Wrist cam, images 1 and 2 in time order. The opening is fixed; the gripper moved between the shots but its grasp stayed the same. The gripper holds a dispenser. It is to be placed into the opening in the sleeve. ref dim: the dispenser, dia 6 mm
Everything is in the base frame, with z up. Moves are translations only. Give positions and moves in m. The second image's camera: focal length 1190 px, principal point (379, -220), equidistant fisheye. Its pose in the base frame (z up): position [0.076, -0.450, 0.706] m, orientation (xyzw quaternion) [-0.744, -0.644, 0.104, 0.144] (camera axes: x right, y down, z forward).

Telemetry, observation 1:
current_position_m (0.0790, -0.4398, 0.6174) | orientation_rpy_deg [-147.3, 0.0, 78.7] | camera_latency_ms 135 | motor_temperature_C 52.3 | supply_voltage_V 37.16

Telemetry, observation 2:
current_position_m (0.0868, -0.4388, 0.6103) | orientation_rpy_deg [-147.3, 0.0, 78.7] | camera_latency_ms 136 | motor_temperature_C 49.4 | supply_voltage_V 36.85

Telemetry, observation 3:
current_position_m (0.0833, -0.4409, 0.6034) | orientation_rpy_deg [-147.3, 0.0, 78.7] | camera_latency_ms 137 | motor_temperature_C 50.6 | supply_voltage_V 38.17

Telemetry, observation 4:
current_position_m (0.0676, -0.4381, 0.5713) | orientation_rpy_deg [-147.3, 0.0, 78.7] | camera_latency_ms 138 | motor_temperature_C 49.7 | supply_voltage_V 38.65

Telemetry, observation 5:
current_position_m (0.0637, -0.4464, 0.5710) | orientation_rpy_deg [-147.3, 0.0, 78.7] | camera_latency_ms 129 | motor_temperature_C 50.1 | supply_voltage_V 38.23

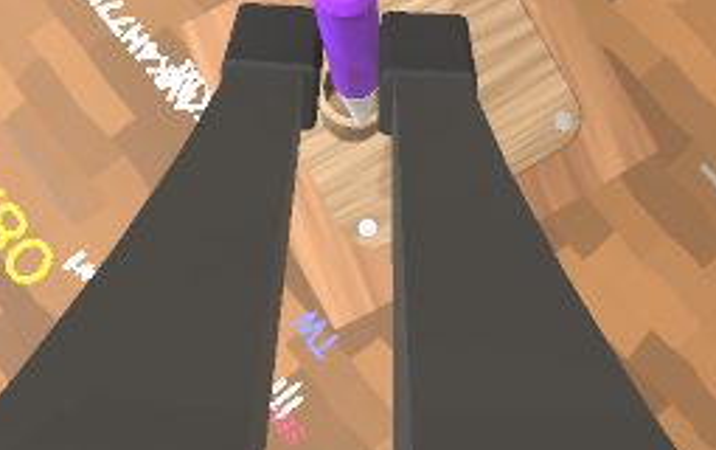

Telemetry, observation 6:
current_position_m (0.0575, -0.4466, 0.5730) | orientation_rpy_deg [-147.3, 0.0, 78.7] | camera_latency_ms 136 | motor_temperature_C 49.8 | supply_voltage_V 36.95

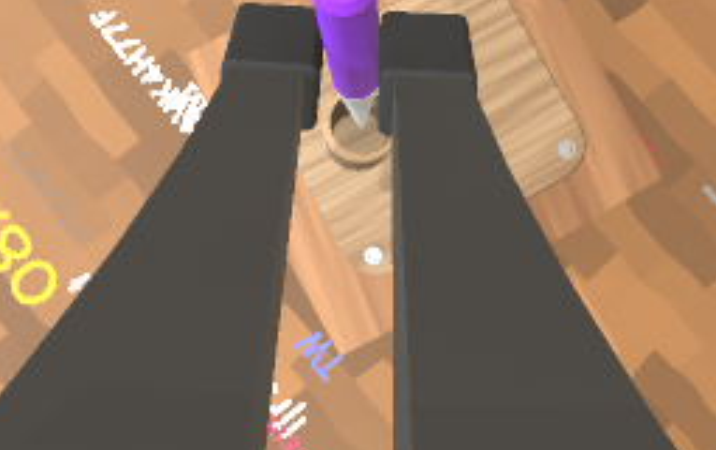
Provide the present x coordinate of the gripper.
0.0575
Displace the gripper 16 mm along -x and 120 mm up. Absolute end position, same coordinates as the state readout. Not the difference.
(0.0415, -0.4466, 0.6930)
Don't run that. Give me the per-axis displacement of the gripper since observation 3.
(-0.0258, -0.0057, -0.0304)
